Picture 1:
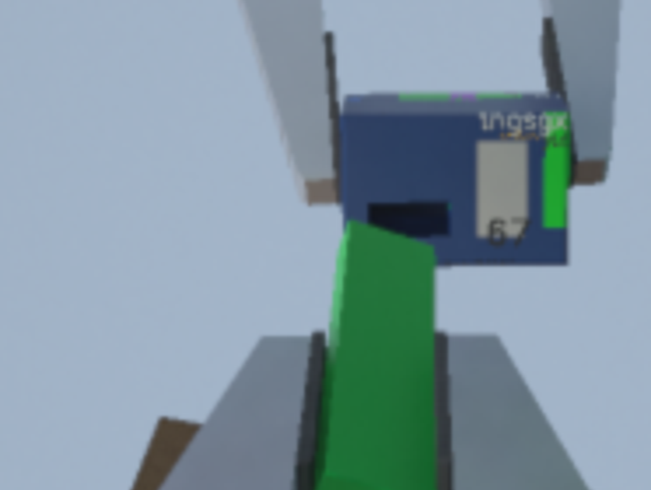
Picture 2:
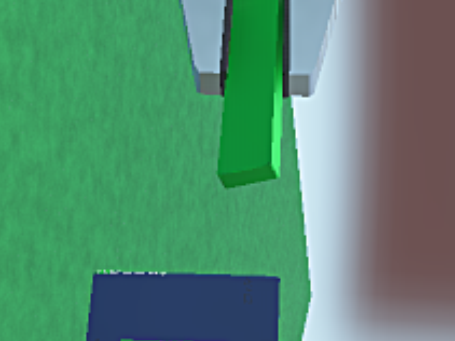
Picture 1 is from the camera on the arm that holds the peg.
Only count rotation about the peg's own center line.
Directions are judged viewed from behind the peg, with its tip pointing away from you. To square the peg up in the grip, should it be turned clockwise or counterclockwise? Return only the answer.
Counterclockwise
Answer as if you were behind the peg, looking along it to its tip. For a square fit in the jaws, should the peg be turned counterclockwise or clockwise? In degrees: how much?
Counterclockwise, 20°
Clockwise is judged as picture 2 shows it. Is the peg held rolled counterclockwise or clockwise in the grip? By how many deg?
Counterclockwise, 20°
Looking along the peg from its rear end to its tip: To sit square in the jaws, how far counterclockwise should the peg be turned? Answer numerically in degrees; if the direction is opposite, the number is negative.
20
